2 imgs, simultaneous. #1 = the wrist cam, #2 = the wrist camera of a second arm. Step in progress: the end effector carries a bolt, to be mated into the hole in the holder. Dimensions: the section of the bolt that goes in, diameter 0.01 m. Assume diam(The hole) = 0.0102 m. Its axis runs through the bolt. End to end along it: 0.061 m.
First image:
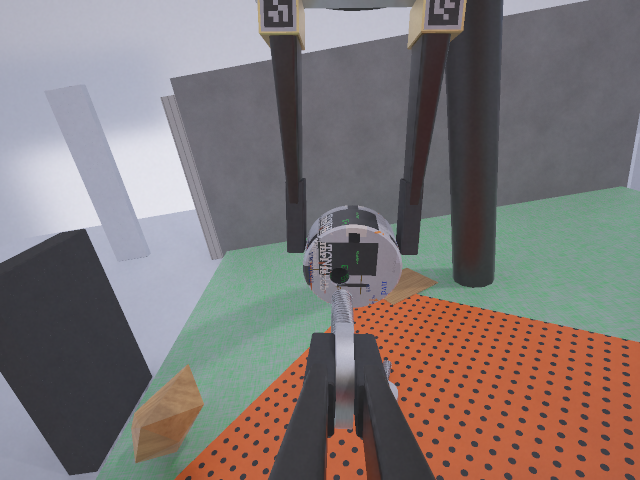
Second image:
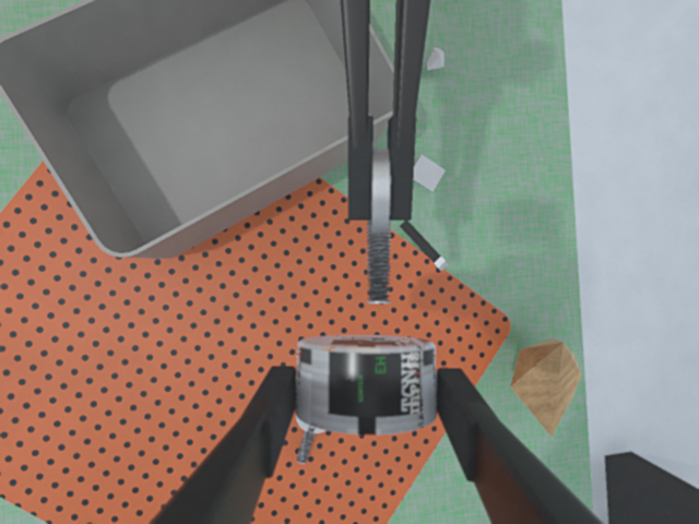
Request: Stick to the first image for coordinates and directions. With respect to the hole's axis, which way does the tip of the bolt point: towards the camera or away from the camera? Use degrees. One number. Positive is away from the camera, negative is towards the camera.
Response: 0
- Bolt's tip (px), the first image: (342, 297)
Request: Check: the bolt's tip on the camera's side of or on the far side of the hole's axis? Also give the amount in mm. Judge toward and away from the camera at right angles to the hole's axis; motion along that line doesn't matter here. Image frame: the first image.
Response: Far side, 2 mm
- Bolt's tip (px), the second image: (378, 303)
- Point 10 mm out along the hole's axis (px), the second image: (382, 312)
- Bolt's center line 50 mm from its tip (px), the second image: (378, 178)
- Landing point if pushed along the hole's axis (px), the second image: (378, 339)
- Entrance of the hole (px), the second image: (382, 339)
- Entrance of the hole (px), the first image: (339, 276)
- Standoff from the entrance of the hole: 14 mm
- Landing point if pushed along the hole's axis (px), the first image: (341, 280)
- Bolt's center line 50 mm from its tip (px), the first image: (343, 387)
